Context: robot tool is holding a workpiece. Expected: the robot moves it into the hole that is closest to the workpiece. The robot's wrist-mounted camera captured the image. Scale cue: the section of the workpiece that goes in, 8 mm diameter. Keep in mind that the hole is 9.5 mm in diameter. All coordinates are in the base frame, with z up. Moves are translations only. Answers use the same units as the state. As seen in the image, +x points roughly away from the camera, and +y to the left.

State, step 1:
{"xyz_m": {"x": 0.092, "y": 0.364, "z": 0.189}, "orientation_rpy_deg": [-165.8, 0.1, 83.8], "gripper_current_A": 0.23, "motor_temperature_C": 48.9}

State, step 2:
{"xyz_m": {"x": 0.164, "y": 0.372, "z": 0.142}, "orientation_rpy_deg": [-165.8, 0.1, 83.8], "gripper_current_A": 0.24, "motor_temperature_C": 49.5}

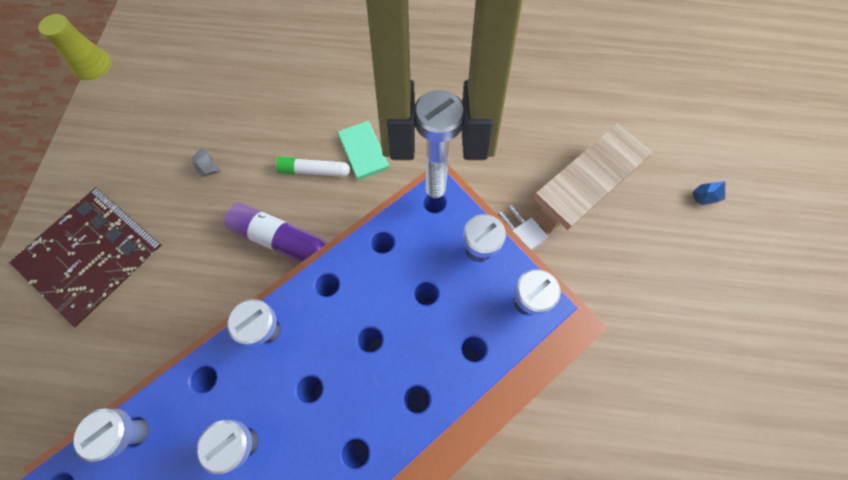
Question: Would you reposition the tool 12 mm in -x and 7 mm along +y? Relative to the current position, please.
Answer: {"x": -0.012, "y": 0.007, "z": 0.000}
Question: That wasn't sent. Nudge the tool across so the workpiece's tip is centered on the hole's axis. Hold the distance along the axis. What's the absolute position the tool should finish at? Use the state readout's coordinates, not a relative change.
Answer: {"x": 0.163, "y": 0.372, "z": 0.142}
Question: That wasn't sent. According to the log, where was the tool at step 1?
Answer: {"x": 0.092, "y": 0.364, "z": 0.189}
